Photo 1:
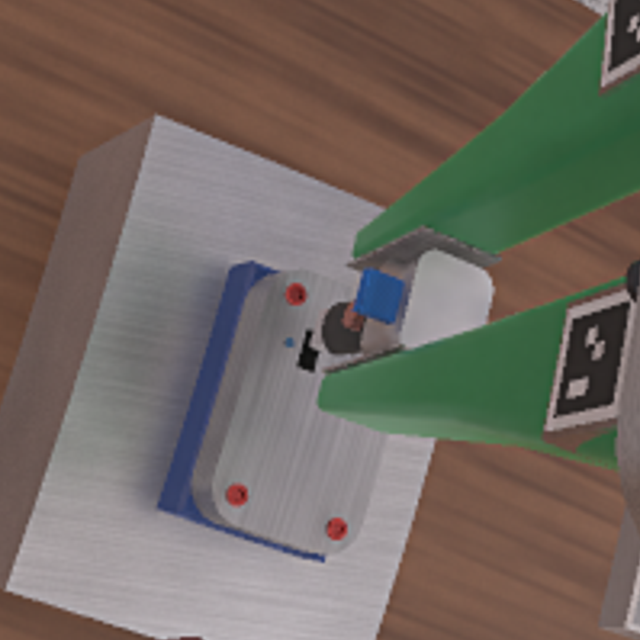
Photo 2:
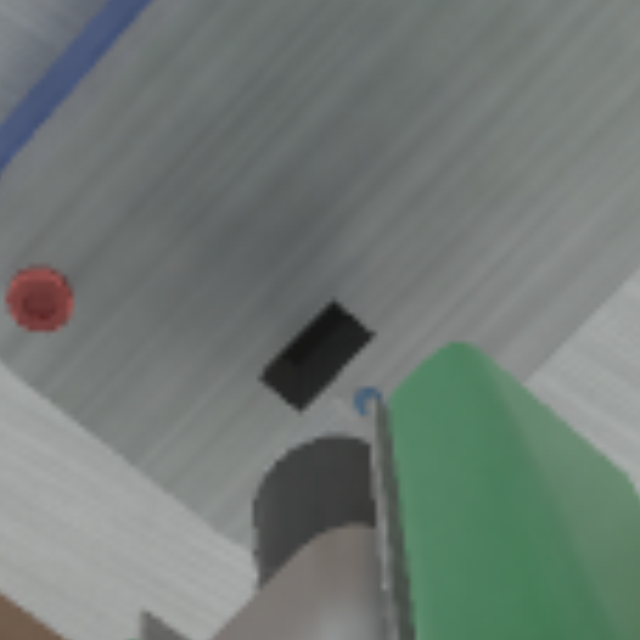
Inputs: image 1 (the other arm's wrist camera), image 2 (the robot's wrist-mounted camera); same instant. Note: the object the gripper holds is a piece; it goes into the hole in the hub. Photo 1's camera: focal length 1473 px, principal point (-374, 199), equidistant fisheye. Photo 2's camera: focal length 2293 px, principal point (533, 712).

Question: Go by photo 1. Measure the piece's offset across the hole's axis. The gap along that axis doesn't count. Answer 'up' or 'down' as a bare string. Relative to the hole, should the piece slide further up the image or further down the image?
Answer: down
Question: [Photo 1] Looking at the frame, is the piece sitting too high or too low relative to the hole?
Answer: Too high
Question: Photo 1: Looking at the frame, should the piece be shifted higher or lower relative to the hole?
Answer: Lower
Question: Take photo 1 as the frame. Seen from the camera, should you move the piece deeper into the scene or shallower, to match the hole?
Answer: Deeper
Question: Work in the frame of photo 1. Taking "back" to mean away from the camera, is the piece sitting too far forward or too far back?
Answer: too far forward
